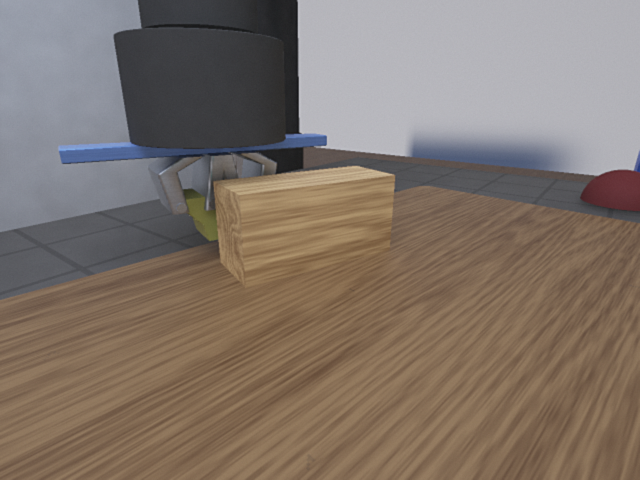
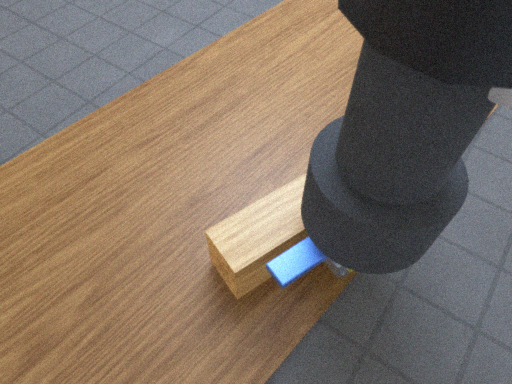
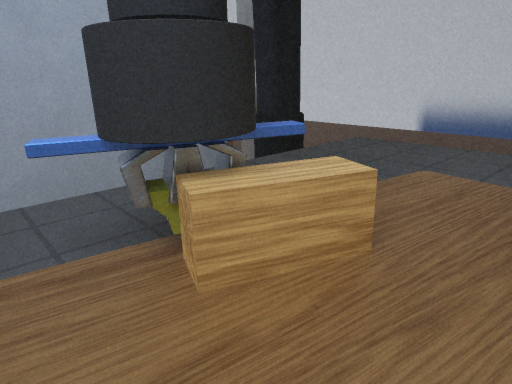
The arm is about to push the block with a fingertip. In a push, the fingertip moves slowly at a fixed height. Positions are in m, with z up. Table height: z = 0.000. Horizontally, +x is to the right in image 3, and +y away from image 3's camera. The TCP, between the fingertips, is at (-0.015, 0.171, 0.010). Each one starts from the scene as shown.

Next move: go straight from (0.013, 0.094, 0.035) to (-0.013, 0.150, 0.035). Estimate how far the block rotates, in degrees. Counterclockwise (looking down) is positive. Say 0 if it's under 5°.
-44

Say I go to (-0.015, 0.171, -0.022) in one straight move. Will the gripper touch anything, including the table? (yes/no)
yes

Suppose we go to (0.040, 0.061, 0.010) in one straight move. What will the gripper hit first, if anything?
The block
